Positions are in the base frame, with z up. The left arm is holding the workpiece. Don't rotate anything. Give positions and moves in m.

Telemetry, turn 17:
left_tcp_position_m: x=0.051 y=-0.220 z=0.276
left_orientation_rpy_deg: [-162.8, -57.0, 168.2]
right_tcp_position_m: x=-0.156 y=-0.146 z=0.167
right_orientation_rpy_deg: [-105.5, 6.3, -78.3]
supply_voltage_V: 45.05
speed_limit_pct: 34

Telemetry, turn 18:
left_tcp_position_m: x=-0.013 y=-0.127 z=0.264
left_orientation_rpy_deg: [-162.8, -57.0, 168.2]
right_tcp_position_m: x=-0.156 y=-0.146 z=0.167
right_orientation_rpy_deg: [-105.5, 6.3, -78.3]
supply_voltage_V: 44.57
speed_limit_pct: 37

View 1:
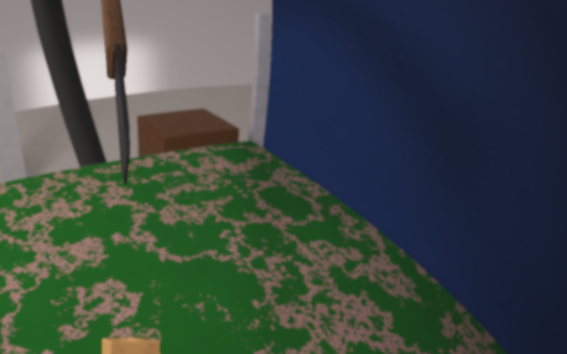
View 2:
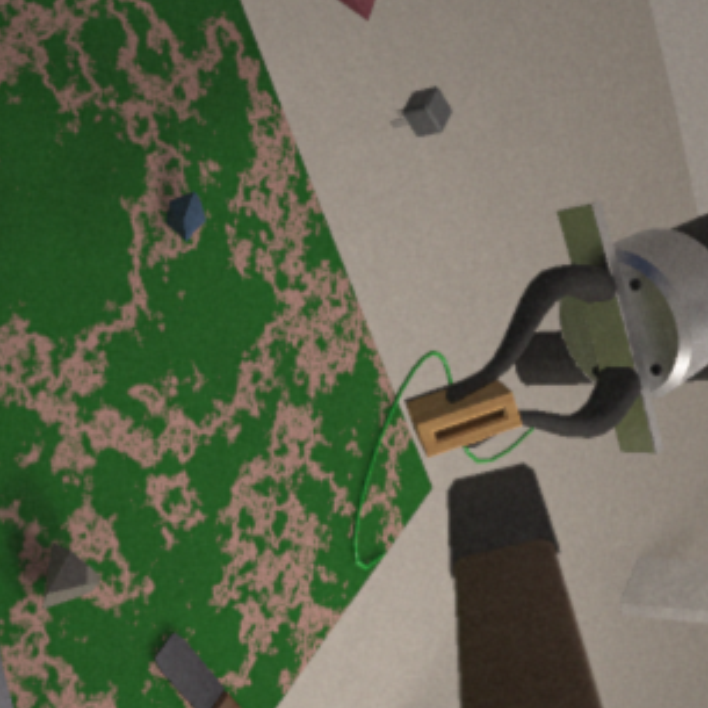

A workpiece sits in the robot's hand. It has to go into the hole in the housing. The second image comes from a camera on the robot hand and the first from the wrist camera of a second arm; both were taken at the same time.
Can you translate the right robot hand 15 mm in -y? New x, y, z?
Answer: x=-0.156 y=-0.161 z=0.167

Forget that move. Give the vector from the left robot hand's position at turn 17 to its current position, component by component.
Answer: x=-0.064 y=0.093 z=-0.012
